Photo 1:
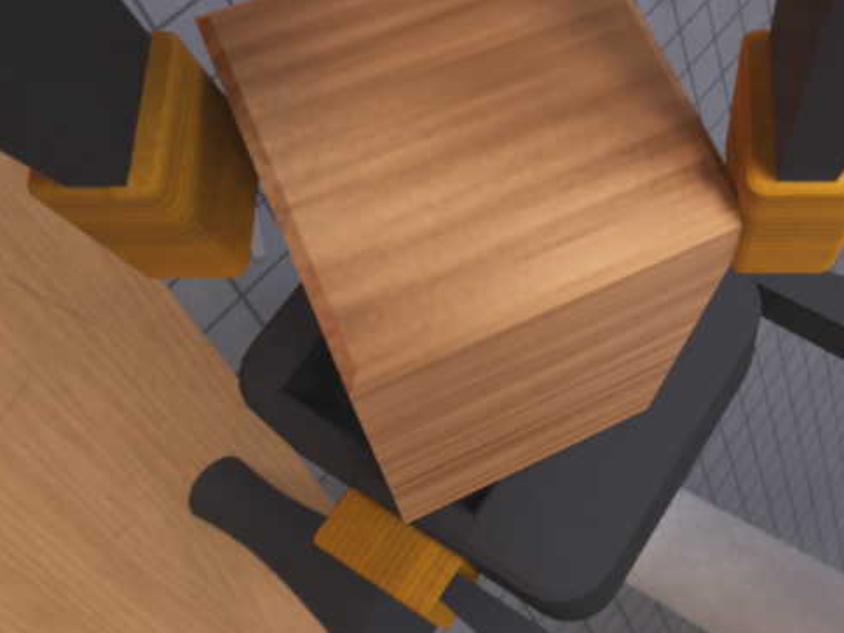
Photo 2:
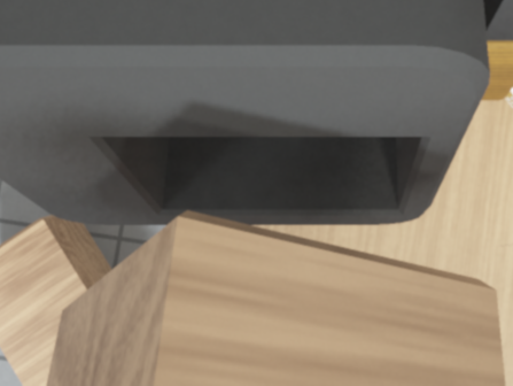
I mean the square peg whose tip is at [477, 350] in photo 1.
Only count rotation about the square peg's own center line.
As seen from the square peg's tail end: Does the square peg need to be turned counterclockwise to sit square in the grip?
No
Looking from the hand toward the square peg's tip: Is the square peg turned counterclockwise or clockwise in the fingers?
Counterclockwise
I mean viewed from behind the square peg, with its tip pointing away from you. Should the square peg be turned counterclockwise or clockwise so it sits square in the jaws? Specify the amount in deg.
Clockwise, 26°
